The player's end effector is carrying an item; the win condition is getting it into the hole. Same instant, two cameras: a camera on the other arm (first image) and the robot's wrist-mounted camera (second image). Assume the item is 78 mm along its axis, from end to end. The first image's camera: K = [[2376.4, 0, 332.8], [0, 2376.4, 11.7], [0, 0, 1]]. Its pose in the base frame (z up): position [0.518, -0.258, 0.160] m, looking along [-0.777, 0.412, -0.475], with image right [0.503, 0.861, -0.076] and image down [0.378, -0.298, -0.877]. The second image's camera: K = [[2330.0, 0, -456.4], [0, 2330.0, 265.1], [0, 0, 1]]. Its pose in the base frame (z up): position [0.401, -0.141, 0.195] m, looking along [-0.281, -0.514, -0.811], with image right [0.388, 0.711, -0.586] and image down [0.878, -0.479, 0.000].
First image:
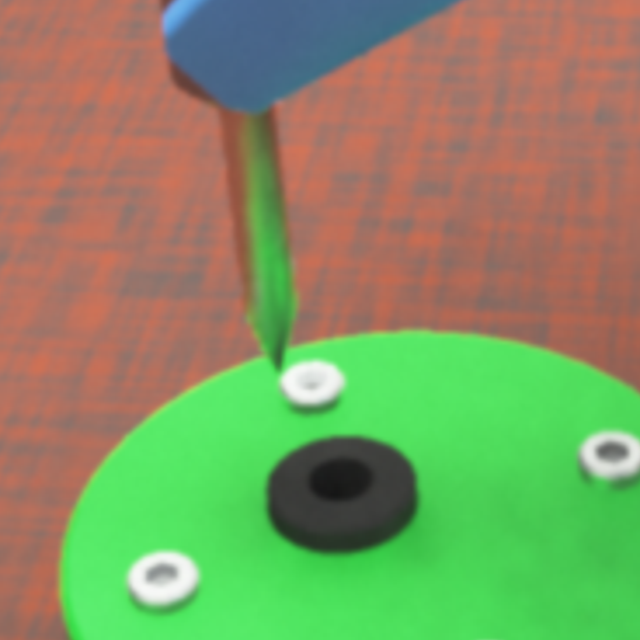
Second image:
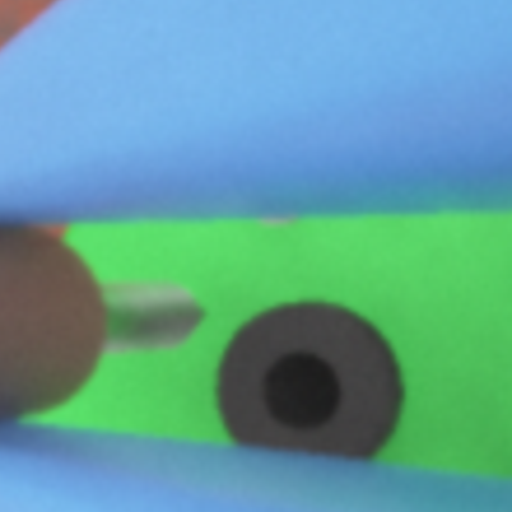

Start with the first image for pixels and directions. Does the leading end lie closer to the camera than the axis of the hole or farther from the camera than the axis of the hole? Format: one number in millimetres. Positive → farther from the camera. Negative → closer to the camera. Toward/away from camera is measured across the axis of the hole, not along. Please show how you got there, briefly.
The first image: leading end at (278, 372), hole at (340, 479)
The second image: leading end at (201, 313), hole at (301, 391)
Let g be the gap along the axis, d the offset away from the first image's camera, and s the offset to the right in the first image
s ≈ -4.1 mm
In the first image it looks 9.0 mm out along the axis: 0.77 g + 0.64 d + 0.01 s = 9.0
In the second image it looks -6.0 mm across the axis (down is positive): -0.99 d + 0.12 s = -6.0
Solving: g = 7.1 mm, d = 5.6 mm
Answer: 5.6
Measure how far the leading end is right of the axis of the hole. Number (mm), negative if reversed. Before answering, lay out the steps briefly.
Leading end at (278, 372), hole at (340, 479)
Gap along the axis ≈ 7.1 mm
Pushed straight in, it lands at (285, 441)
Its miss has a component of 50.8 px left
Scale that way ≈ 12.32 px/mm
Offset = 50.8 / 12.32 = 4.1 mm
Answer: -4.1
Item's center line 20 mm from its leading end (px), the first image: (253, 162)
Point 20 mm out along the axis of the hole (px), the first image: (321, 274)
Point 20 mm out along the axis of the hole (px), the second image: (195, 405)
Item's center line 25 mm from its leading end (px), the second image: (44, 320)
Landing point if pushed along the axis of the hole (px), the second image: (238, 311)
